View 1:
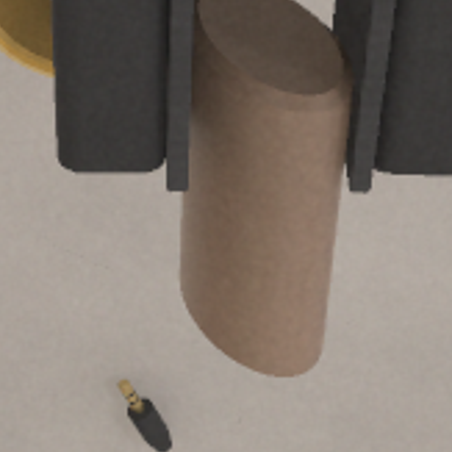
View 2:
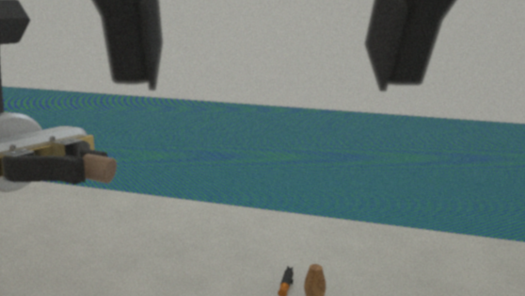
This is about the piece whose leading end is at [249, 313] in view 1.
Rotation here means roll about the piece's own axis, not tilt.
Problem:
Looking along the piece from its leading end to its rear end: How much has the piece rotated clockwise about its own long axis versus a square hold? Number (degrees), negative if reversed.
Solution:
+27
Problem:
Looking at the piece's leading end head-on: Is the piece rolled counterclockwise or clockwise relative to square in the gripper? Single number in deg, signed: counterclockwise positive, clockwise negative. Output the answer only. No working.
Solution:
-27
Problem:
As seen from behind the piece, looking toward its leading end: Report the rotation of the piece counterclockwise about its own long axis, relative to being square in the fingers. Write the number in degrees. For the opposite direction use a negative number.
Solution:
+27
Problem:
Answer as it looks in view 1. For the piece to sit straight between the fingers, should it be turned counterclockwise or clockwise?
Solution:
Clockwise
